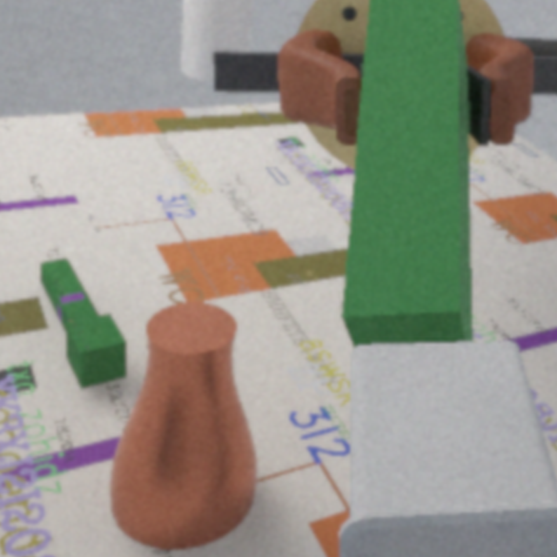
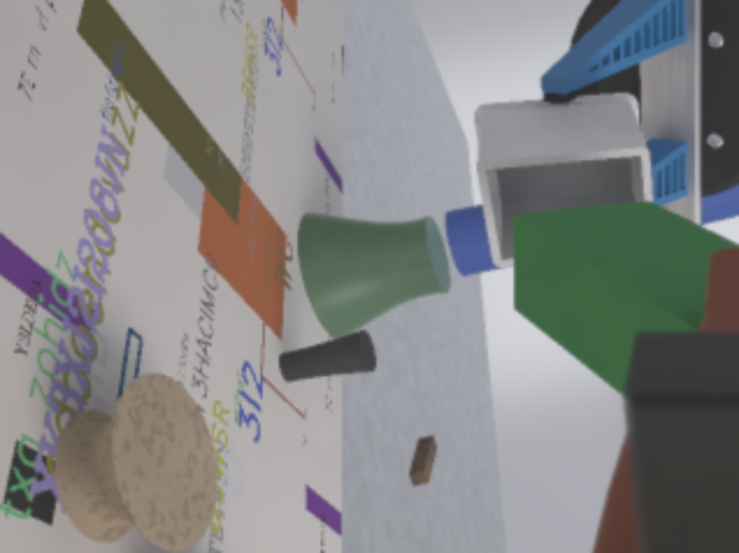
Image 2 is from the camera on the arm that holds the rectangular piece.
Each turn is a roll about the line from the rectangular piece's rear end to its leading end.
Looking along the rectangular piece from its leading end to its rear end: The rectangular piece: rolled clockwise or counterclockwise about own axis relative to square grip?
counterclockwise
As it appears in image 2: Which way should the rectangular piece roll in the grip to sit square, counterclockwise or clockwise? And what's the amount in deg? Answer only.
counterclockwise, 11 deg
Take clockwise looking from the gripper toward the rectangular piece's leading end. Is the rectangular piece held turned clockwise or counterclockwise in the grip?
clockwise
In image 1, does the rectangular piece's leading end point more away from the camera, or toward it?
toward
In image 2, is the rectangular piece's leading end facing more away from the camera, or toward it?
away
